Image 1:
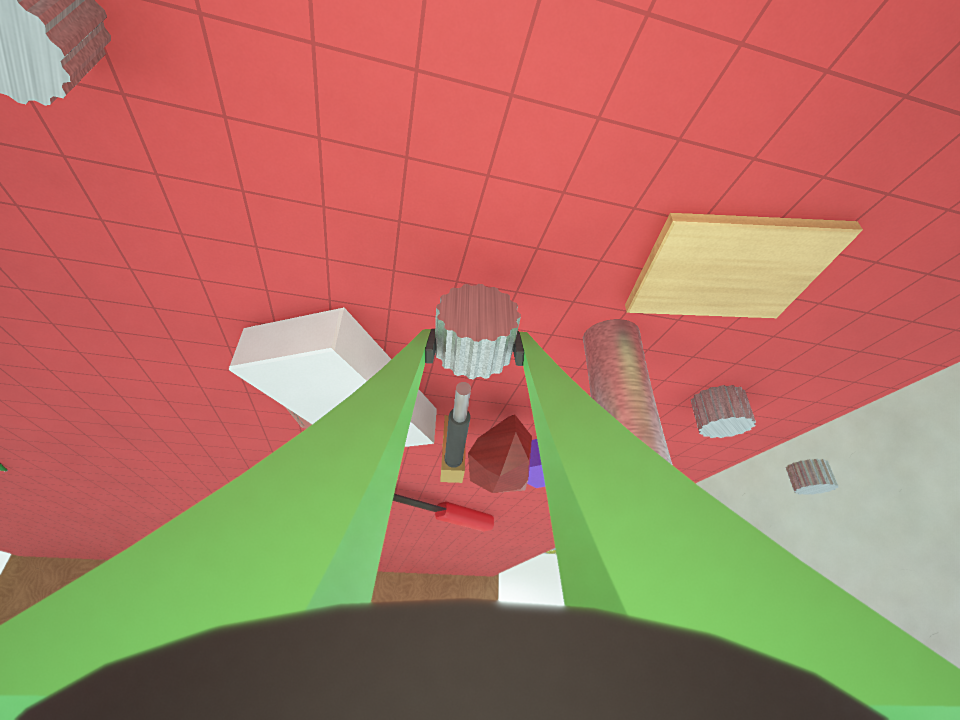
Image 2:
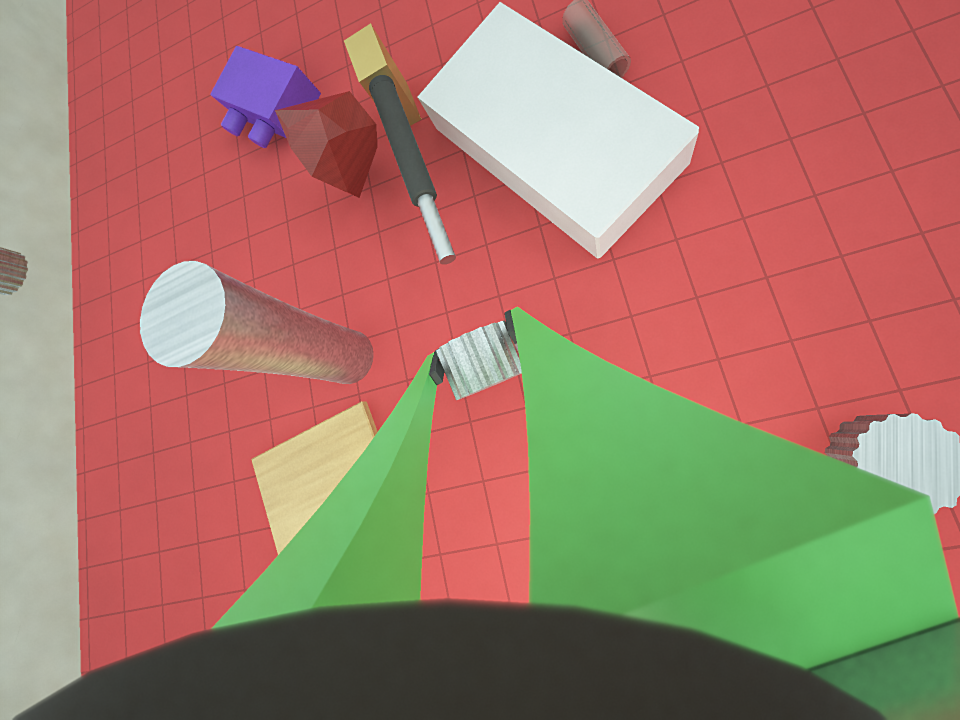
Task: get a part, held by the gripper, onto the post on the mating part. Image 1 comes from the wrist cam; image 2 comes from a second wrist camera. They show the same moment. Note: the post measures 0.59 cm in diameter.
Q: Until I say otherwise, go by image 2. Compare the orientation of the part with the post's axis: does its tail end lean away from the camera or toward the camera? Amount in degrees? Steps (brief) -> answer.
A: Leading end at [472, 336]
10 mm back along its center line: [484, 365]
If it were straight, that would be at [483, 364]
The difference has a component of 1.1 px away from the camera
At about 0.7 px/mm, that's 1.1 / 0.7 = 1.6 mm
Its tail end leans asin(1.6 / 10) = 9° that way, so its leading end points toward the camera
Final answer: Away, 9°
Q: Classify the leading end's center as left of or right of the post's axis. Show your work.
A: Leading end at [472, 336], post at [447, 259]
Gap along the axis ≈ 29.0 mm
Pushed straight on, it lands at [443, 260]
Its miss has a component of 4.4 px left
Scale that way ≈ 2.92 px/mm
Offset = 4.4 / 2.92 = 1.5 mm
Final answer: Left
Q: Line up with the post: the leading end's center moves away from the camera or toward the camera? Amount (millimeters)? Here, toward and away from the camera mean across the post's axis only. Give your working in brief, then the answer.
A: Image 2: leading end at [472, 336], post at [447, 259]
Image 1: leading end at [473, 348], post at [463, 388]
Let g be the gap along the axis, d the offset away from image 2's camera, and s the offset to the right in image 2
s ≈ -1.5 mm
In image 2 it looks 25.7 mm out along the axis: 0.89 g + 0.45 d = 25.7
In image 1 it looks 13.3 mm out along the axis: 0.48 g + 0.87 d + 0.11 s = 13.3
Solving: g = 29.2 mm, d = -0.6 mm
Final answer: Away, 0.6 mm
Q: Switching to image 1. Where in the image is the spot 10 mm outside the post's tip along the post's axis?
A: [465, 375]
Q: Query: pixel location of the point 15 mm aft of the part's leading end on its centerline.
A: [478, 315]
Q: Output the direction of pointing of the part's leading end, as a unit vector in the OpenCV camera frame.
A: [-0.11, 0.66, 0.74]
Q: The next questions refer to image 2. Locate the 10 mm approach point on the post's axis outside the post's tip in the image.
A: [457, 285]
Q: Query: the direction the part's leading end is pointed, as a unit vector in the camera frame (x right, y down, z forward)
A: [-0.39, -0.92, 0.09]
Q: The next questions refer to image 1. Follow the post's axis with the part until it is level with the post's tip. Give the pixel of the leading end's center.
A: [467, 390]
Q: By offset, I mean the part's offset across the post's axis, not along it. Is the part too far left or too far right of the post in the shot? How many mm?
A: Right, 1.5 mm
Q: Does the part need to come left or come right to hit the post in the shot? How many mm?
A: Left, 1.5 mm
